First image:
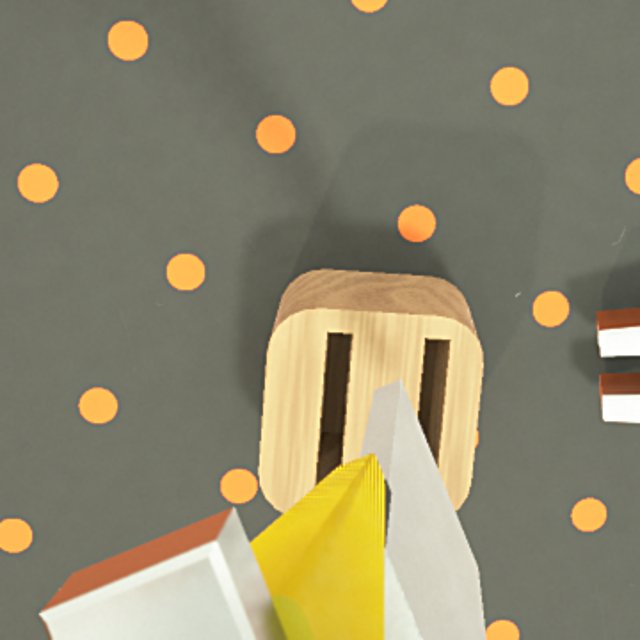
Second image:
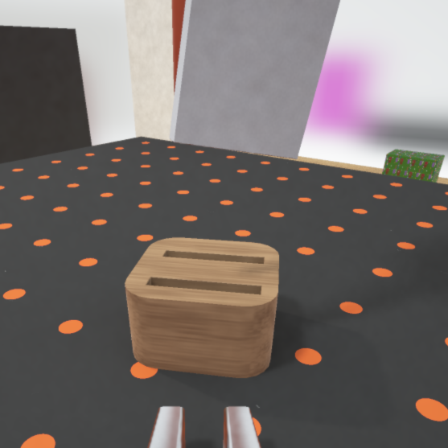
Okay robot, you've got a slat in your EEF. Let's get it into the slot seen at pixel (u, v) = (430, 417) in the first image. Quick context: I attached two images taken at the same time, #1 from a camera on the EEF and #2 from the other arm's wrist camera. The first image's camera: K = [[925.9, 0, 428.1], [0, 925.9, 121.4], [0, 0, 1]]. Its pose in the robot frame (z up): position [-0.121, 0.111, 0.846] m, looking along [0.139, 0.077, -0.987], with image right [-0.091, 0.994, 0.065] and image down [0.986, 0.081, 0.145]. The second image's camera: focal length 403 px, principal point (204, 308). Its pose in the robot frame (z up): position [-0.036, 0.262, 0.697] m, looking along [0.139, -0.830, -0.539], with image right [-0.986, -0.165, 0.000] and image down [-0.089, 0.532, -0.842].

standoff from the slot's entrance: 46.2 mm
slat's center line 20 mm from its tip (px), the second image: (250, 76)
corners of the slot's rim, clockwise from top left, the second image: (150, 276), (261, 285), (260, 294), (145, 284)
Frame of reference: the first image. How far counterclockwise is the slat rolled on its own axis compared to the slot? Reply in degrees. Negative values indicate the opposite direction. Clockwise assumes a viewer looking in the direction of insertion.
27
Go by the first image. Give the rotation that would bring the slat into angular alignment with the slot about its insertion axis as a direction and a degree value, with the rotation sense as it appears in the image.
clockwise 27 deg
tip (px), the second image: (235, 149)
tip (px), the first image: (426, 478)
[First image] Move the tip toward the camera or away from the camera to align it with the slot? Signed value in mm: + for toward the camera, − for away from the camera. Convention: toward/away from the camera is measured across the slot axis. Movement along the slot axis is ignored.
-10.0
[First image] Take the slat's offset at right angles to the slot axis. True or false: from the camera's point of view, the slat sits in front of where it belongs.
True
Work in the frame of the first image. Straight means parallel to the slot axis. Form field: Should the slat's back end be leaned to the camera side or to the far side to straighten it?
The back end should be leaned 10° to the far side.
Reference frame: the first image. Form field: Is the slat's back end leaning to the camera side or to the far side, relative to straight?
The back end leans 10° to the camera side.
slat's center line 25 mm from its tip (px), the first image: (425, 530)
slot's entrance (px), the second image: (203, 285)
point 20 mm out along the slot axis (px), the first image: (435, 457)
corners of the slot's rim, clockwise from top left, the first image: (425, 338), (450, 339), (435, 494), (410, 493)
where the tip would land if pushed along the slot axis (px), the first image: (414, 382)
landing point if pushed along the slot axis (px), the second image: (230, 281)
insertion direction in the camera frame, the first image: [-0.07, -0.15, 0.99]
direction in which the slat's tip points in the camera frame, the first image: [0.00, 0.02, 1.00]
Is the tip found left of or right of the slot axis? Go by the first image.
left
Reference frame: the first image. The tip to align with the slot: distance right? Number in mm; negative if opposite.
2.7
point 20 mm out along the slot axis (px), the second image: (203, 233)
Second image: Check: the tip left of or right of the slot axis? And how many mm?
9.8 mm right
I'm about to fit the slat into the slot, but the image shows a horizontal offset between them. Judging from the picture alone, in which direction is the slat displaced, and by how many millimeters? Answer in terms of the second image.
Right, 9.8 mm.
